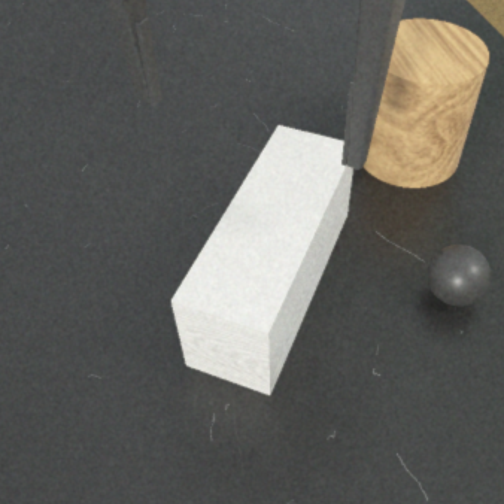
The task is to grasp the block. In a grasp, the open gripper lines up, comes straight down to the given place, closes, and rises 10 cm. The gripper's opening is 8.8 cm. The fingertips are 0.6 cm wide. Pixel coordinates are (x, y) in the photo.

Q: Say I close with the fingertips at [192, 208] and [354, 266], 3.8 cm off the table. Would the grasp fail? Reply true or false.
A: false
